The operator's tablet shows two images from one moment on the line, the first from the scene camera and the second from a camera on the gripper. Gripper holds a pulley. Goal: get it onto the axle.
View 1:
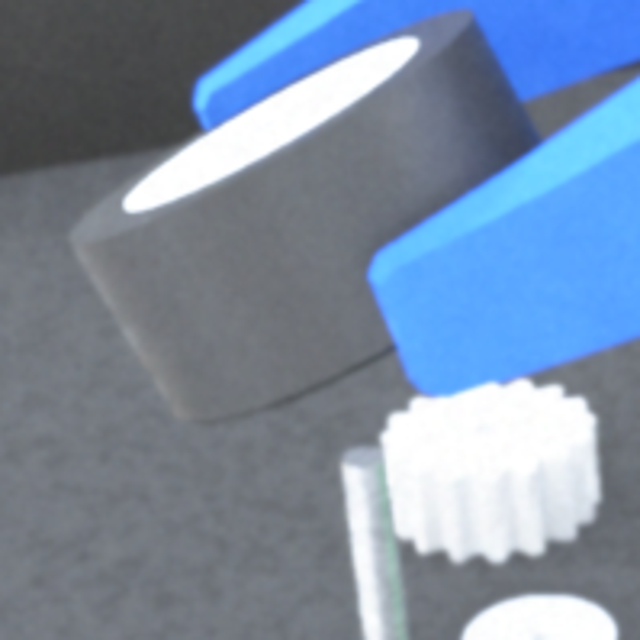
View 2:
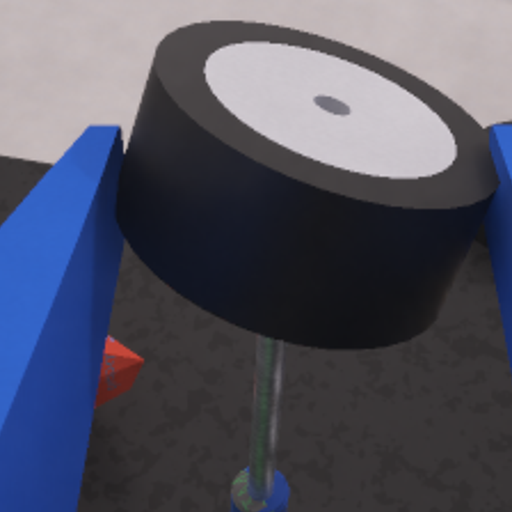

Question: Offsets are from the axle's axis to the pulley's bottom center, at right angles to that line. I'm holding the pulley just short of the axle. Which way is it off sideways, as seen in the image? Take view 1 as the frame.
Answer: Right.
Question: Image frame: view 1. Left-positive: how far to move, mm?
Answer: 3 mm
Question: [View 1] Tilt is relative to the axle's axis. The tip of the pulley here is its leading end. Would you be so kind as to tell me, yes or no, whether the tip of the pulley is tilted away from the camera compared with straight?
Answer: No
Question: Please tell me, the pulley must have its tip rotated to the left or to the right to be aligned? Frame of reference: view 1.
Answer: To the left.
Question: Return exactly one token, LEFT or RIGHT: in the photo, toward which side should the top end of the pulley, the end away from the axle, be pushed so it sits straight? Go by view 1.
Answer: RIGHT
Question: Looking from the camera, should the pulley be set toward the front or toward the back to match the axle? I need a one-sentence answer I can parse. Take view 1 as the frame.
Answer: It should be set toward the front.
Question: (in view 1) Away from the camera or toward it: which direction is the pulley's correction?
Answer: Toward the camera.
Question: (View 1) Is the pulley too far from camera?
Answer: Yes
